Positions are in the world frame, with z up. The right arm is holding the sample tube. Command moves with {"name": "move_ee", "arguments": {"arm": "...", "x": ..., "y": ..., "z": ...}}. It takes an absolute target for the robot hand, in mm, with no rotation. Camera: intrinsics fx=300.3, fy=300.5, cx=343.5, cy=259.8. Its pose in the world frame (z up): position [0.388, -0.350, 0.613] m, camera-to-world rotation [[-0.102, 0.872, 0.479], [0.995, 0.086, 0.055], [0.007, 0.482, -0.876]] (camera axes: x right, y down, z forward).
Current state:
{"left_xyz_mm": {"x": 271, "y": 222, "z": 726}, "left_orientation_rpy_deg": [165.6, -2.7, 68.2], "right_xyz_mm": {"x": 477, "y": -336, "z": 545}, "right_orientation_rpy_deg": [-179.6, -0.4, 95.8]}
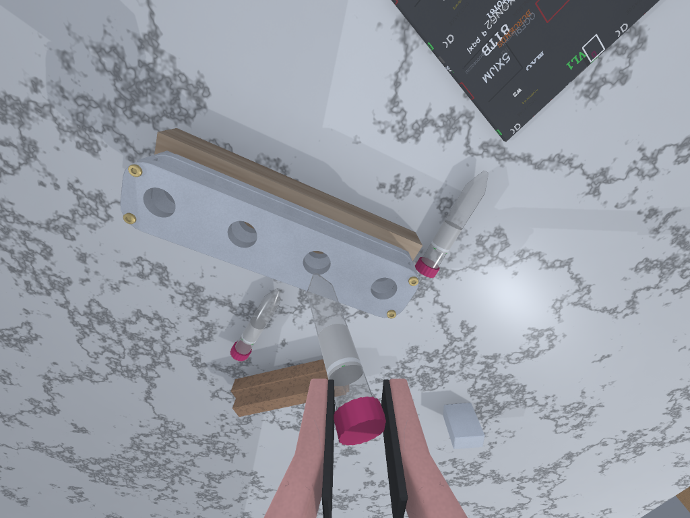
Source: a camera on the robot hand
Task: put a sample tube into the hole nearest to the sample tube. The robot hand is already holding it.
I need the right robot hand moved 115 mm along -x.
{"name": "move_ee", "arguments": {"arm": "right", "x": 362, "y": -336, "z": 545}}
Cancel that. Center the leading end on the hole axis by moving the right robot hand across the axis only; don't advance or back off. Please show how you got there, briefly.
Now at {"x": 477, "y": -336, "z": 545}
Move by {"x": -1, "y": 0, "z": 0}
x: 477 - 1 = 476
y: -336 + 0 = -336
z: 545 + 0 = 545
=> {"name": "move_ee", "arguments": {"arm": "right", "x": 476, "y": -336, "z": 545}}
